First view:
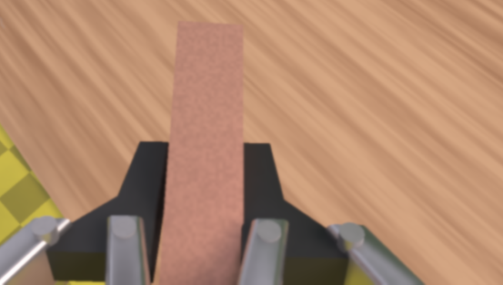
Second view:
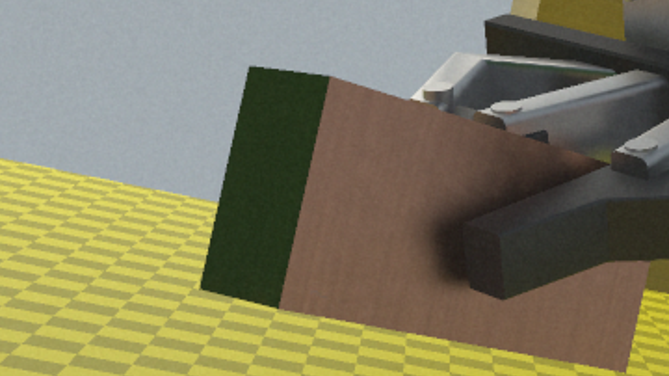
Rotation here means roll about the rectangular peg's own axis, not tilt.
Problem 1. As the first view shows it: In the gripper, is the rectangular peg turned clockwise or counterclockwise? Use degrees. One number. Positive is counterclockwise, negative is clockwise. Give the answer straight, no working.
-6

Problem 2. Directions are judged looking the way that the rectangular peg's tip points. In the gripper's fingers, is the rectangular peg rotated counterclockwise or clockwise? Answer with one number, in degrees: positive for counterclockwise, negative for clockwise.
-6

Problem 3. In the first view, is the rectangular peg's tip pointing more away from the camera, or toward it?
away

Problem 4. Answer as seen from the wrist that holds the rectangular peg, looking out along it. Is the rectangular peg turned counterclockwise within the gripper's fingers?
no

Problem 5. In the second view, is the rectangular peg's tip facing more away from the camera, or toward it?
toward

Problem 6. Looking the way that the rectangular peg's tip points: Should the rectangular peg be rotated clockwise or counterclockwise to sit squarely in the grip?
counterclockwise
